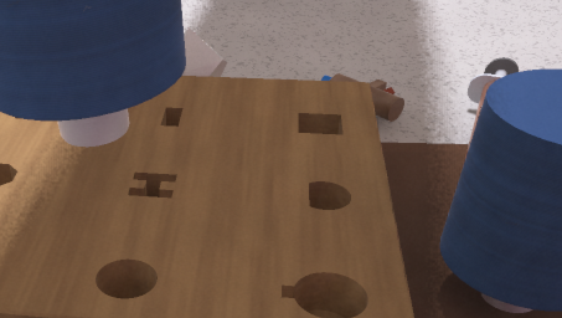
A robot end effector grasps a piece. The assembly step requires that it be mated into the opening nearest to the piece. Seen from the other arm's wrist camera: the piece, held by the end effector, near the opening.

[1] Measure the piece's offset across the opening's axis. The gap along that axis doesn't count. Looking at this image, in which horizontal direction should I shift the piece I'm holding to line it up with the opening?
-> To the right.
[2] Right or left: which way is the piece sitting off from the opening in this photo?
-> left
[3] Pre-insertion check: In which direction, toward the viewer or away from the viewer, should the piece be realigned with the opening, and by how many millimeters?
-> Toward the viewer, 1.3 mm
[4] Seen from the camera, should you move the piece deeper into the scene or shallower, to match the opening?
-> Shallower
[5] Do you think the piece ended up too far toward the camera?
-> No
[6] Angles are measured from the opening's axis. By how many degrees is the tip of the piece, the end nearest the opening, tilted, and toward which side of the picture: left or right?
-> 5.3° to the right
